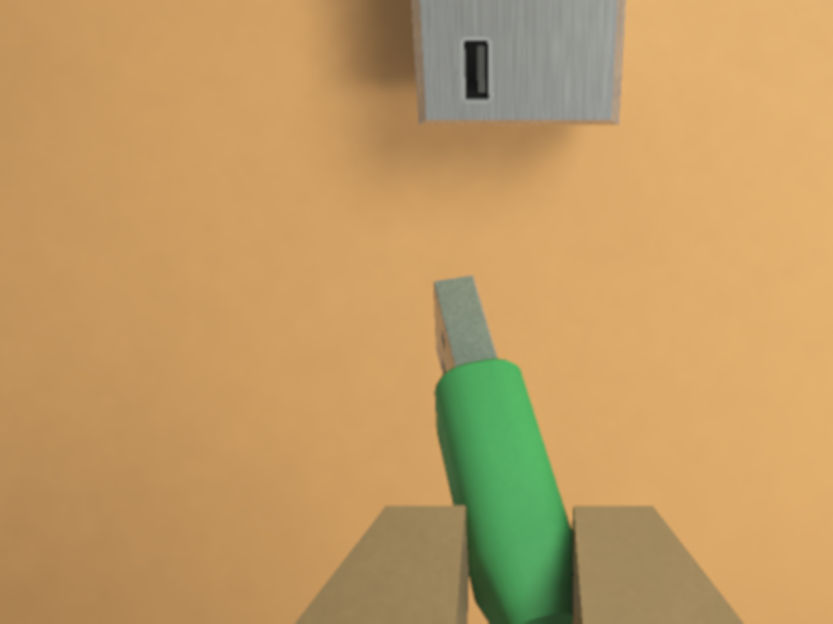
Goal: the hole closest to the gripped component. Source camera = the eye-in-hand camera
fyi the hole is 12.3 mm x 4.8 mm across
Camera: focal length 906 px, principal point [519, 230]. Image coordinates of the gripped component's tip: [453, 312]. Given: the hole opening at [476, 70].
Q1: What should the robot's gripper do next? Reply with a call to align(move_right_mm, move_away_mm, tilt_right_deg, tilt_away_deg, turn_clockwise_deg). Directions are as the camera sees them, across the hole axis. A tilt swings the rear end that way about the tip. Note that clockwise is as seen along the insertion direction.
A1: align(-0.9, 1.3, -17, -15, 0)
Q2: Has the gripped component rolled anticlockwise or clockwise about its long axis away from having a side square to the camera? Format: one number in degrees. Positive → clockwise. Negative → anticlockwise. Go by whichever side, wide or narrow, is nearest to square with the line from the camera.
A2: 8.8
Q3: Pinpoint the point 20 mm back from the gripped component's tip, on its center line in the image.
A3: [495, 466]
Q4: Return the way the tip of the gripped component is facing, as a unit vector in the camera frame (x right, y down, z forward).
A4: [-0.25, -0.69, 0.68]
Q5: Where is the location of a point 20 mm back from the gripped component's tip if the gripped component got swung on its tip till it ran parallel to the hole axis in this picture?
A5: [440, 432]
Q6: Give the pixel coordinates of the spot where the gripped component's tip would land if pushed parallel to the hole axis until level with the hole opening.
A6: [482, 64]
